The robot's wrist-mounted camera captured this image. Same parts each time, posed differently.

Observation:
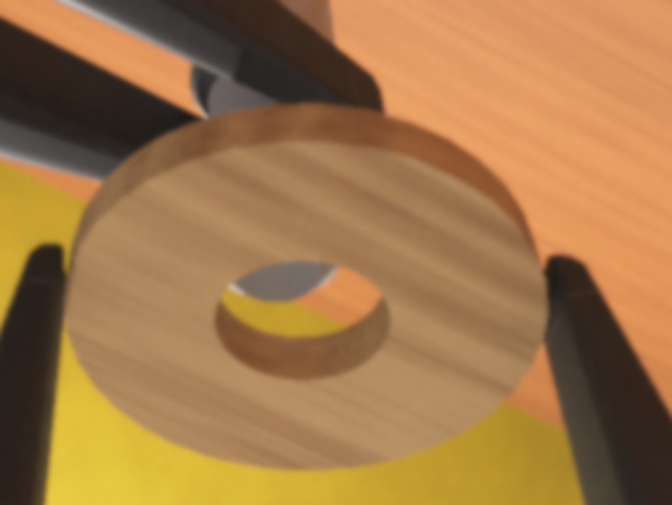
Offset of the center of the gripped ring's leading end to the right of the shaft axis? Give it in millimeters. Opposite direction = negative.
2
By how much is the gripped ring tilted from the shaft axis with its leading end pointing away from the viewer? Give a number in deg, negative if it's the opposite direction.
3.2
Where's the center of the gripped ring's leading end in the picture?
(299, 279)

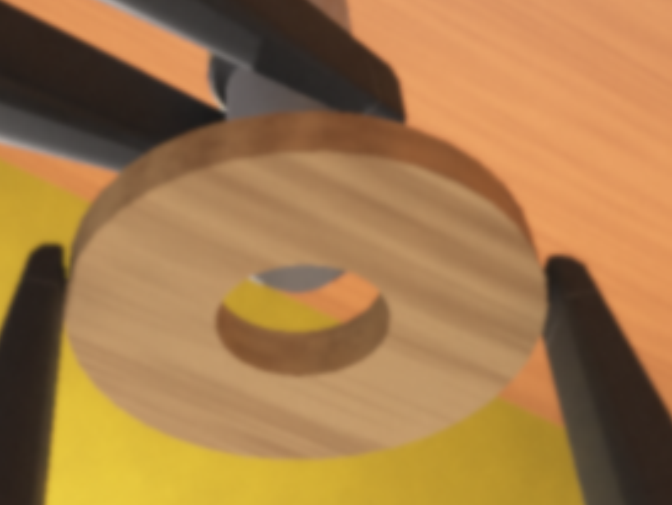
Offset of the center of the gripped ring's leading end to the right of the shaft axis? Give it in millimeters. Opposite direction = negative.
0
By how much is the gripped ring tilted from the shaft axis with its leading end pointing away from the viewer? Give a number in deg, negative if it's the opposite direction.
0.0
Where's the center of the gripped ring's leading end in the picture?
(298, 278)

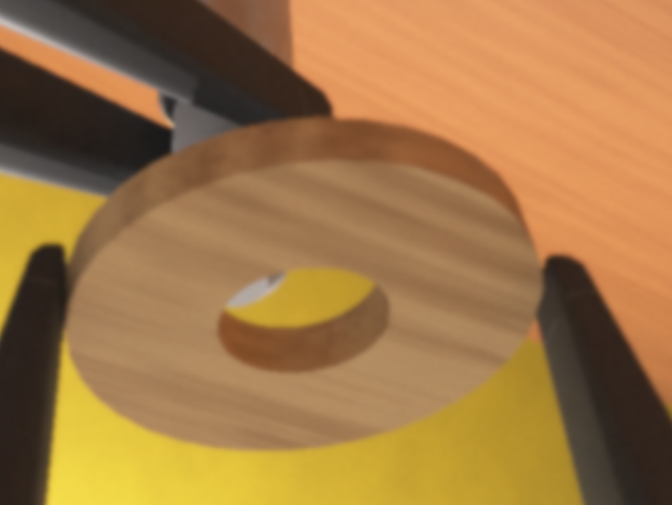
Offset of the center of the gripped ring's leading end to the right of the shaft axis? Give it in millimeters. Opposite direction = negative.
6
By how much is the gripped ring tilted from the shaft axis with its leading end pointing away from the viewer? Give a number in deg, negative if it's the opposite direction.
0.7
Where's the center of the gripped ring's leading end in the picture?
(295, 276)

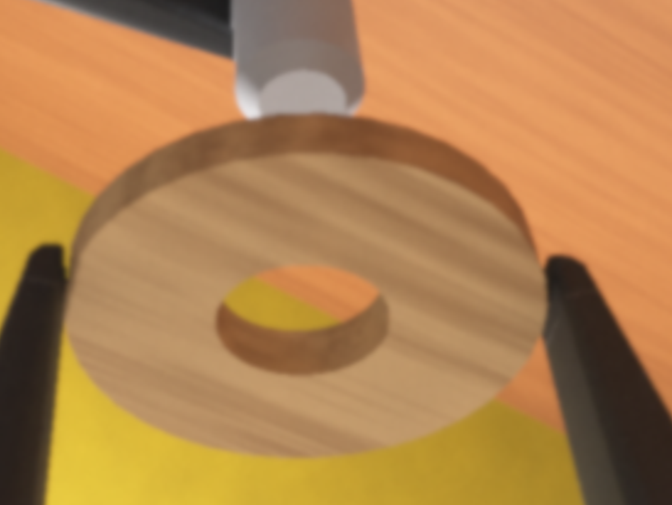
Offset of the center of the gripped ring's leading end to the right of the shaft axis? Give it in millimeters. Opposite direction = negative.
-1
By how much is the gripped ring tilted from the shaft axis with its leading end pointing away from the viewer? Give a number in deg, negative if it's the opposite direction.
-0.5
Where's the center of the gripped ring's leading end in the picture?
(298, 277)

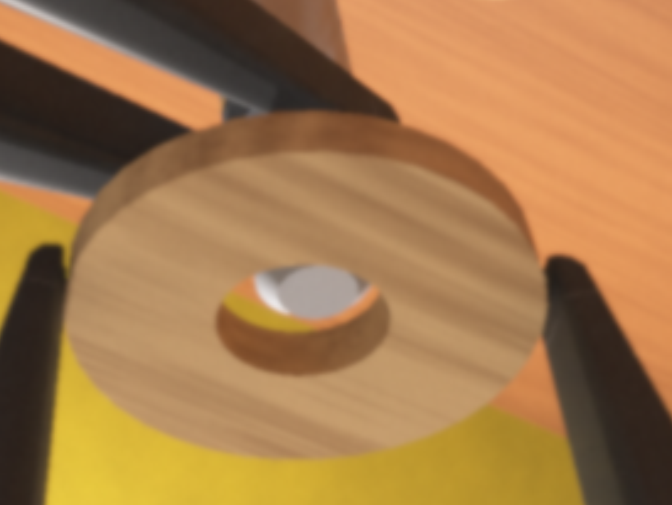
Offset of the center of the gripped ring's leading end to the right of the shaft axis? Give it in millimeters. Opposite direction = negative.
-1
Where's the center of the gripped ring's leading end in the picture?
(298, 278)

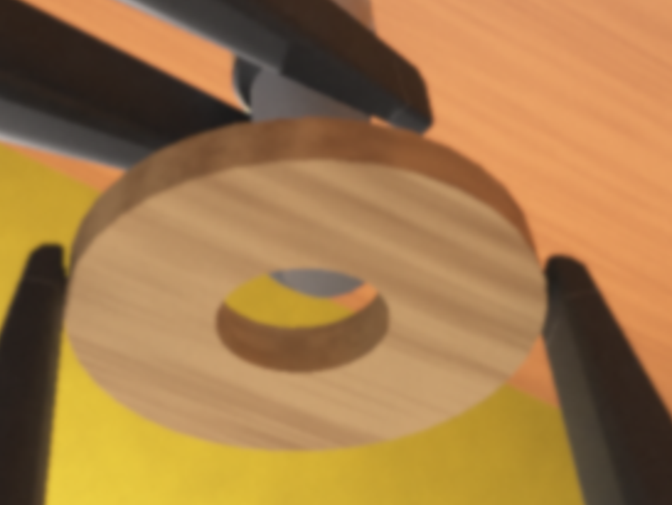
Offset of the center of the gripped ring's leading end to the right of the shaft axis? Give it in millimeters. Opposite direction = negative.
-2
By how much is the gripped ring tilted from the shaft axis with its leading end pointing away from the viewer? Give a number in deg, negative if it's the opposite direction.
-1.7
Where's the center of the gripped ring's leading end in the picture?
(298, 276)

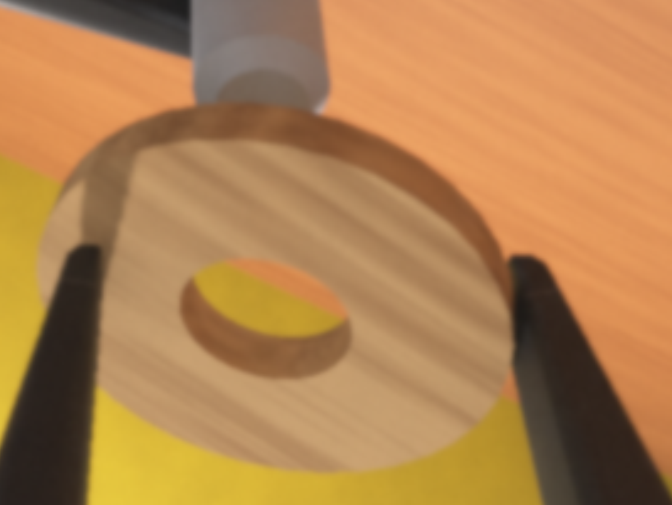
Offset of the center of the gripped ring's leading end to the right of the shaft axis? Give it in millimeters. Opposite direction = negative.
0
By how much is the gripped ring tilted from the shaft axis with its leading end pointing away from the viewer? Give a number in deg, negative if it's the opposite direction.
2.5
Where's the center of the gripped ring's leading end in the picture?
(273, 278)

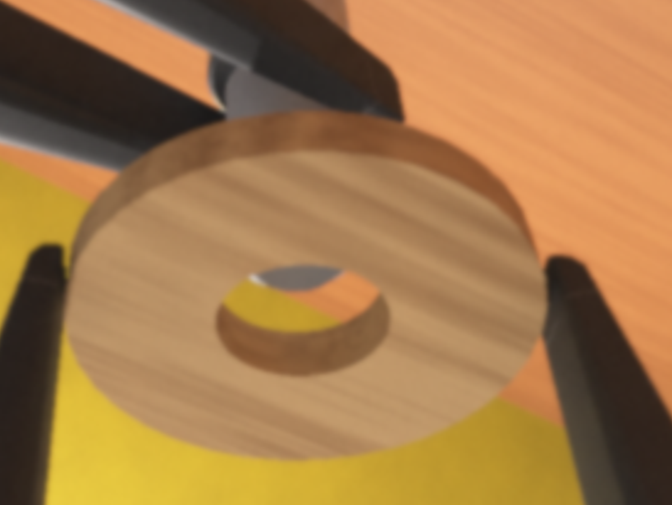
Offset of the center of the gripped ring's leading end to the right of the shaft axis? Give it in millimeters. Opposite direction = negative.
0
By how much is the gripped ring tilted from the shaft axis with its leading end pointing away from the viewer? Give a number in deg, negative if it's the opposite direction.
0.1
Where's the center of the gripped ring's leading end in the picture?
(298, 278)
